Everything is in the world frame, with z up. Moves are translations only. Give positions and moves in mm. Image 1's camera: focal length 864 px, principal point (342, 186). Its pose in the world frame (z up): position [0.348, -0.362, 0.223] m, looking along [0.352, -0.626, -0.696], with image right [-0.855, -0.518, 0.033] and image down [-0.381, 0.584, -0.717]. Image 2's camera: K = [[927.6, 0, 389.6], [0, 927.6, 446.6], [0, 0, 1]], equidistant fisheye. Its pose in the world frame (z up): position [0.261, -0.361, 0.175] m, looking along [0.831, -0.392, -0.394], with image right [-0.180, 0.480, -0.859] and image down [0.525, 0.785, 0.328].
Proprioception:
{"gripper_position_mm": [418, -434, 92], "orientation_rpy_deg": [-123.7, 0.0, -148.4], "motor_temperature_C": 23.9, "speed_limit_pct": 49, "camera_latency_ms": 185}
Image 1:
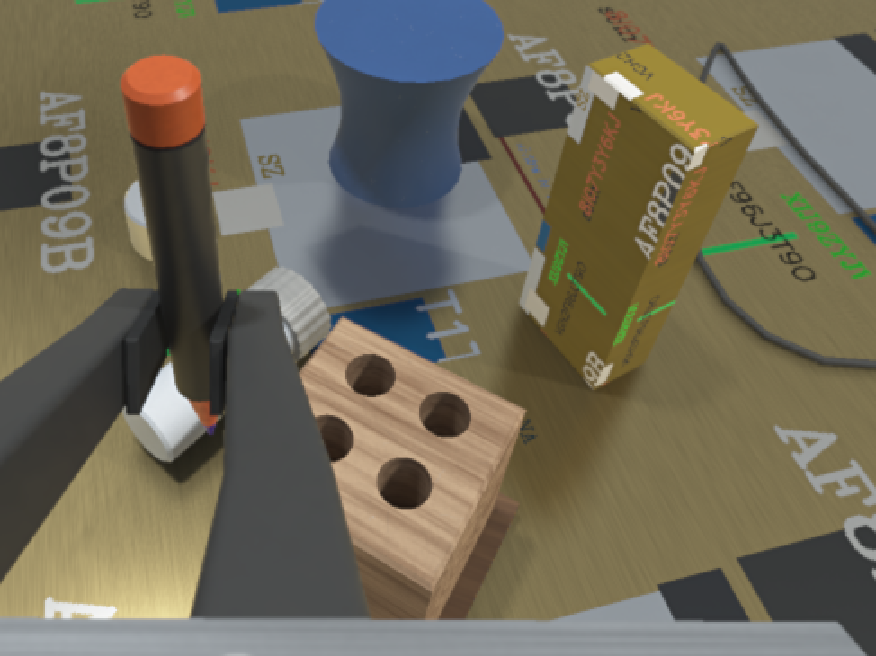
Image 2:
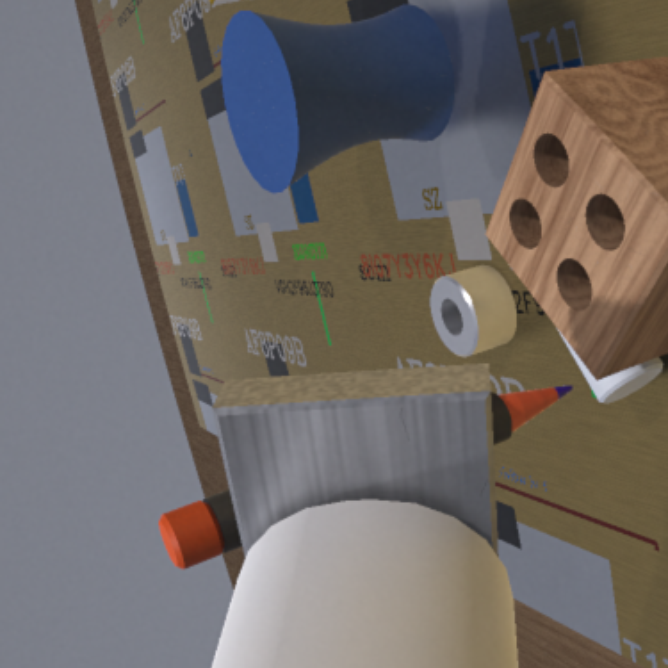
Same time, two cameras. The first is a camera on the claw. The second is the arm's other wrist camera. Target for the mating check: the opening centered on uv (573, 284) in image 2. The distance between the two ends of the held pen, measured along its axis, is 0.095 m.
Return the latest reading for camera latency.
185 ms

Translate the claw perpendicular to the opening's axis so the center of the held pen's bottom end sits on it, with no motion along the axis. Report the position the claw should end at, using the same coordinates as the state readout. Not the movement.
[396, -446, 92]
